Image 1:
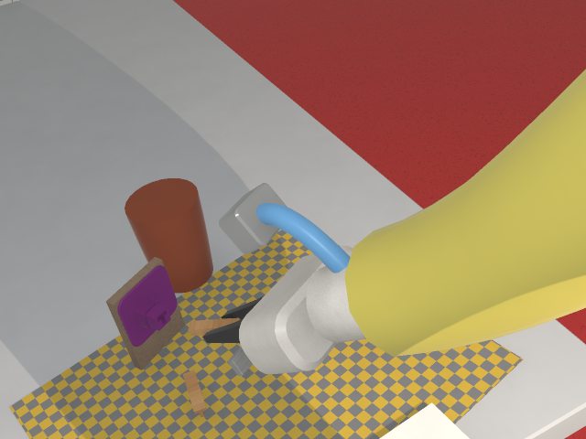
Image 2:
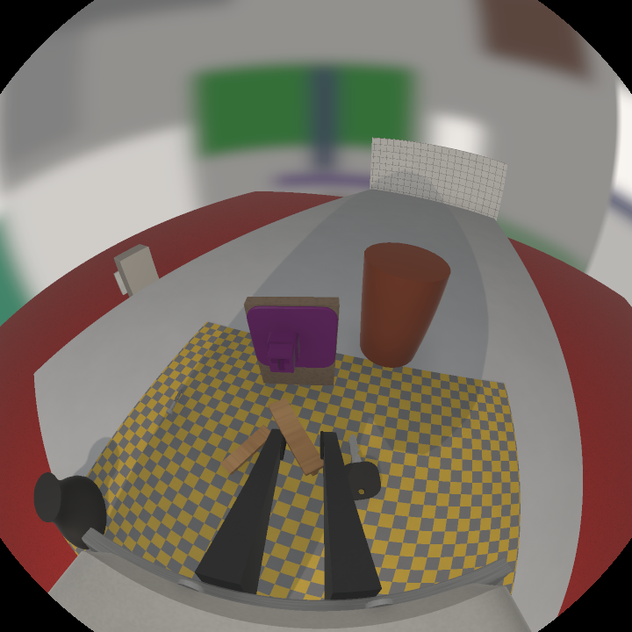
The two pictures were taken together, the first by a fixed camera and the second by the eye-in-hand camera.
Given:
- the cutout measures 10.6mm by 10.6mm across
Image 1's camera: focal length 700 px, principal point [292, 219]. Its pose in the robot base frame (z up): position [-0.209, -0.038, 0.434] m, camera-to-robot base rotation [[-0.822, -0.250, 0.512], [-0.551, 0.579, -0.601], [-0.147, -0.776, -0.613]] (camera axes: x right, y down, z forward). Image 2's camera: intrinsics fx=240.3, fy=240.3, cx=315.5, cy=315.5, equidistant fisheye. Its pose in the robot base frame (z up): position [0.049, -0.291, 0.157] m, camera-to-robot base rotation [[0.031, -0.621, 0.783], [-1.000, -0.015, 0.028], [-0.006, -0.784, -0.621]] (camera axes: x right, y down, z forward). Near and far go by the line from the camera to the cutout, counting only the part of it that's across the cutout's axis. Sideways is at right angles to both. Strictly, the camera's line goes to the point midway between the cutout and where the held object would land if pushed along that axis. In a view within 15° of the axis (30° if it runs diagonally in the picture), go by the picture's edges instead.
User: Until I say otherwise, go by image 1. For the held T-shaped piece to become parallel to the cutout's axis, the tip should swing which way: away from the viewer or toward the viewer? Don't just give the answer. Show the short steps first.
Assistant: Tip at [190, 330]
10 mm back along its center line: [202, 329]
If it were straight, that would be at [200, 334]
The difference has a component of 2.0 px away from the viewer
At about 0.74 px/mm, that's 2.0 / 0.74 = 2.7 mm
Its back end leans asin(2.7 / 10) = 16° that way, so its tip points toward the viewer
Final answer: away

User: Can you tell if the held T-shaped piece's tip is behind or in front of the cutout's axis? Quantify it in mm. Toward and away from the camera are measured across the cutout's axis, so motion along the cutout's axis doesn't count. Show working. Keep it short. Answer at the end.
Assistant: Image 1: tip at [190, 330], cutout at [162, 319]
Image 2: tip at [277, 406], cutout at [281, 364]
Let g be the gap along the axis, d the offset away from image 1's camera, and s the offset downward in image 1
s ≈ -0.8 mm
In image 1 it looks 22.6 mm out along the axis: 0.79 g + 0.61 d = 22.6
In image 2 it looks 1.8 mm across the axis (right is positive): 0.69 d - 0.73 s = 1.8
Solving: g = 27.2 mm, d = 1.8 mm
Final answer: behind, 1.8 mm

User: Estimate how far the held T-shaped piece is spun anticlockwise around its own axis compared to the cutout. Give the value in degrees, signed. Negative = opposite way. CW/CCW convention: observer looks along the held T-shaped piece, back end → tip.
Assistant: -2

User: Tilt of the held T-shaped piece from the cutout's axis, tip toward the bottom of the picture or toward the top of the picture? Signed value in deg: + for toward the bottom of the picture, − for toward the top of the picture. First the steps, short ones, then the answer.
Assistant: Tip at [190, 330]
10 mm back along its center line: [202, 329]
If it were straight, that would be at [200, 334]
The difference has a component of 5.9 px toward the top of the picture
At about 1.33 px/mm, that's 5.9 / 1.33 = 4.4 mm
Its back end leans asin(4.4 / 10) = 26° that way, so its tip points toward the bottom of the picture
Final answer: 26
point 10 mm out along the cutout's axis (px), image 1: [172, 323]
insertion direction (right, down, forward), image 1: [-0.82, -0.25, 0.51]
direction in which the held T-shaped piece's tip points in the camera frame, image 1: [-0.99, 0.08, 0.13]
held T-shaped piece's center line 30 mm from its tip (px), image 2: [305, 454]
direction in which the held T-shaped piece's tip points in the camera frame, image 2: [-0.49, -0.54, 0.69]
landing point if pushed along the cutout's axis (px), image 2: [283, 366]
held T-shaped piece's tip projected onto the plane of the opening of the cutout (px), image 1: [164, 318]

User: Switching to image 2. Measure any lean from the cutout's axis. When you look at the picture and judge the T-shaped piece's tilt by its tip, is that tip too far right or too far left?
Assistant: The tip is too far left.

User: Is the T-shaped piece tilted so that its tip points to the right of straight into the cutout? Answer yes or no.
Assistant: no
